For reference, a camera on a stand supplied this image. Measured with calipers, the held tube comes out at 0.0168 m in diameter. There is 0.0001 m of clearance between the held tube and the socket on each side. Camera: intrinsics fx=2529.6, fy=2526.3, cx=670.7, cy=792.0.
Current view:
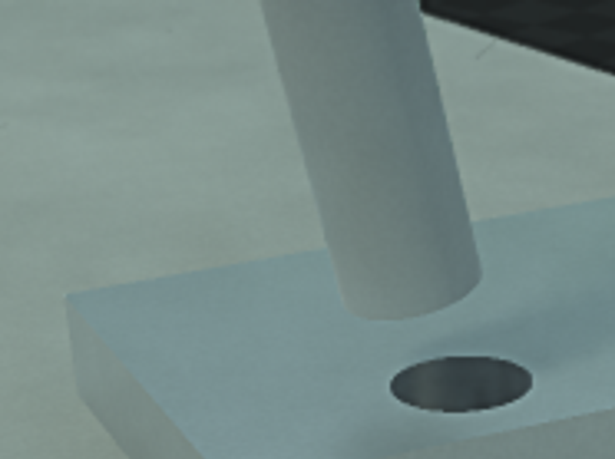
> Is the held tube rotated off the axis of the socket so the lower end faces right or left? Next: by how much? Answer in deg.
right, 10 degrees
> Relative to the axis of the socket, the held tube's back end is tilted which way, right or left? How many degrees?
left, 10 degrees
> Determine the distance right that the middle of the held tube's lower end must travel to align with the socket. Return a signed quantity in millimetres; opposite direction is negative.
5
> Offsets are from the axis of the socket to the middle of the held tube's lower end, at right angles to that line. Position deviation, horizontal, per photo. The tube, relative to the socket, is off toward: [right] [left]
Left
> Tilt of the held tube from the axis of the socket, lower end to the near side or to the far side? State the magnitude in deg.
far side, 5 degrees
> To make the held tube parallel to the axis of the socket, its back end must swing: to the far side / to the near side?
far side
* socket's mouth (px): (461, 383)
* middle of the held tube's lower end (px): (411, 285)
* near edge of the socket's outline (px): (464, 412)
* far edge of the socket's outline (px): (459, 356)
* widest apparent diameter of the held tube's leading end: 143 px
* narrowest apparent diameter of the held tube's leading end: 62 px
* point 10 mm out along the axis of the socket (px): (456, 303)
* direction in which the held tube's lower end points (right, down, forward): [0.17, 0.78, 0.61]
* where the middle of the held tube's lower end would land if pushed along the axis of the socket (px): (418, 379)
